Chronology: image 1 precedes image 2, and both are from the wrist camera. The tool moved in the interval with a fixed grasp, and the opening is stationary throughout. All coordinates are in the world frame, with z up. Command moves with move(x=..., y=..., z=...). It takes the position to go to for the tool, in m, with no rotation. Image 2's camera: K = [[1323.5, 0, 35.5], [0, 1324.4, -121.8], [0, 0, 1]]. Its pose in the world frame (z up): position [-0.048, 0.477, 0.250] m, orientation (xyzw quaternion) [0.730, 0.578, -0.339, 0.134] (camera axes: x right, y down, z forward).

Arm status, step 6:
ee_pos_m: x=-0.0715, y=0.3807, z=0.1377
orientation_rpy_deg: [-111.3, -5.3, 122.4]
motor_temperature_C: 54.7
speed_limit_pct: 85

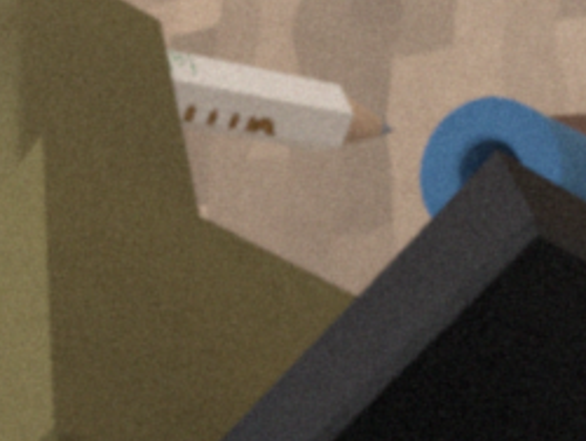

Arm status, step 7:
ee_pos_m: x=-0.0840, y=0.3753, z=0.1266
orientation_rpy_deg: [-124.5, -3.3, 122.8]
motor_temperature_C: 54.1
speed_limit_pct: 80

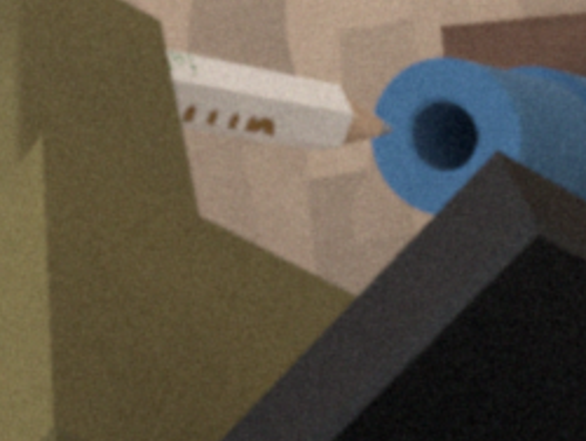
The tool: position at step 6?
x=-0.0715, y=0.3807, z=0.1377
